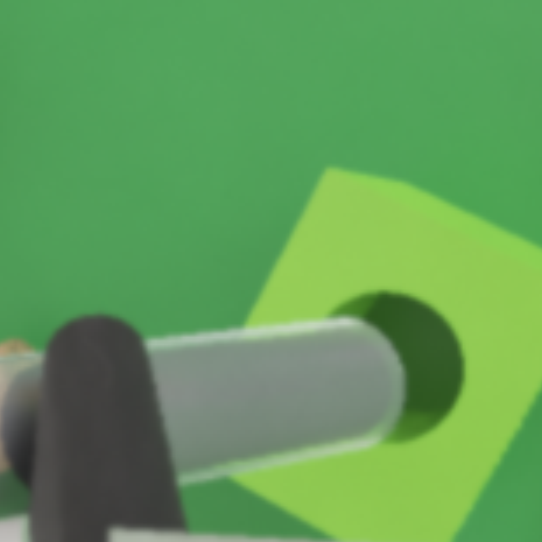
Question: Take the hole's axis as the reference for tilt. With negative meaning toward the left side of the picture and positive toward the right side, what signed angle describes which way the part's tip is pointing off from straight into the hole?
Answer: +25.7°

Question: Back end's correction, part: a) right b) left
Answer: a

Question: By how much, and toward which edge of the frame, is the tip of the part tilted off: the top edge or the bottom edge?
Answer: 1.7° toward the top edge

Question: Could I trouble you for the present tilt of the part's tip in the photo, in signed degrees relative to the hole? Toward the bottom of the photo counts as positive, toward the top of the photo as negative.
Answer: -1.7°

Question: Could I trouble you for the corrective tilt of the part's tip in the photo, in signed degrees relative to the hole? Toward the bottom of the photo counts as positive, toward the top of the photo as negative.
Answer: +1.7°
